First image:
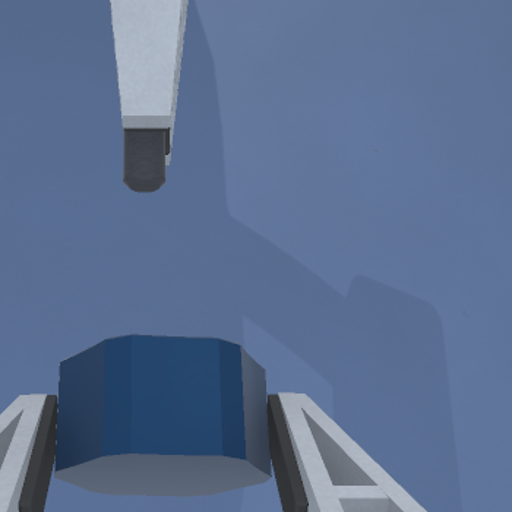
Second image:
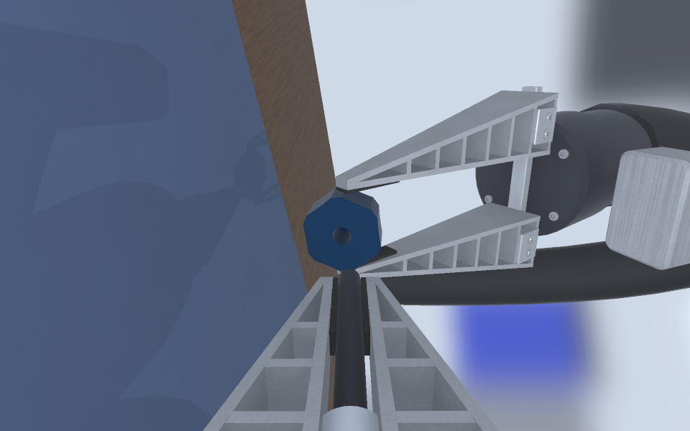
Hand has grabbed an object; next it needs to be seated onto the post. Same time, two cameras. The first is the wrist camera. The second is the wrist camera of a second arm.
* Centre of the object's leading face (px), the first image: (161, 368)
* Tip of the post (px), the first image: (144, 186)
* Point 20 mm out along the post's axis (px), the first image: (144, 308)
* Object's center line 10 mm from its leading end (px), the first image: (162, 434)
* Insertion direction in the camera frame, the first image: [0.00, -0.94, 0.34]
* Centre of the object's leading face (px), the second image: (341, 236)
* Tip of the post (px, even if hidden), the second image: (349, 277)
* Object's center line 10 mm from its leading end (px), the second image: (344, 226)
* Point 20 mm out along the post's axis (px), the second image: (349, 251)
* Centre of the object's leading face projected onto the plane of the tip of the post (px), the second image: (340, 269)
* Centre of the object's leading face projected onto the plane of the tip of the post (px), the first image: (161, 193)

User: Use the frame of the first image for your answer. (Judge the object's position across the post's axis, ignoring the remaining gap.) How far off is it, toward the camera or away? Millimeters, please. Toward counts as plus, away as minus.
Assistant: -2.8 mm

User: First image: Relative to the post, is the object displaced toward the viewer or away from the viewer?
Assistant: Away from the viewer

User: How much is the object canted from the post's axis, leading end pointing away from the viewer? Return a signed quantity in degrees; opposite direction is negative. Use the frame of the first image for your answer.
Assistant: 6

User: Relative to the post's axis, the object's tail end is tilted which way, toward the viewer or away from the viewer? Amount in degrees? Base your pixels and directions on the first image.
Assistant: 6° toward
